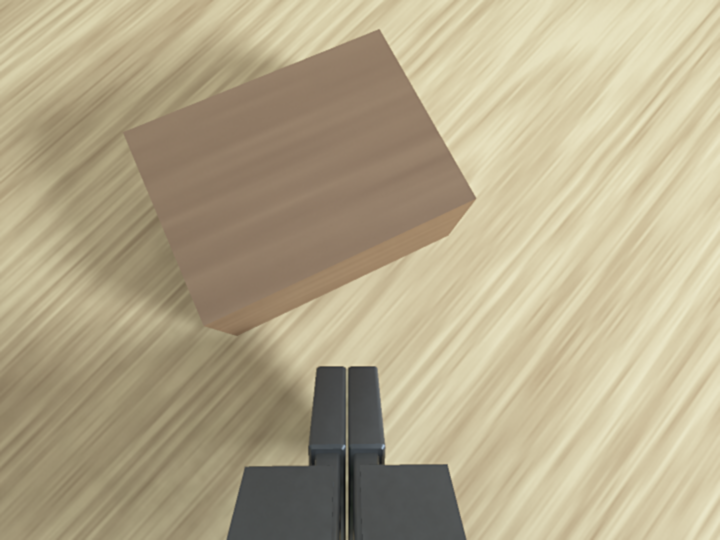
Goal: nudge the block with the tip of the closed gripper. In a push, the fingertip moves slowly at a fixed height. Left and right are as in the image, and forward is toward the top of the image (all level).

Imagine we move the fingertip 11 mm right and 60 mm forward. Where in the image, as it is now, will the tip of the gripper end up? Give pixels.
[392, 165]

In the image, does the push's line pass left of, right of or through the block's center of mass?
Right of it

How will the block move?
It slides, and turns counterclockwise by about 40° (seen from above).
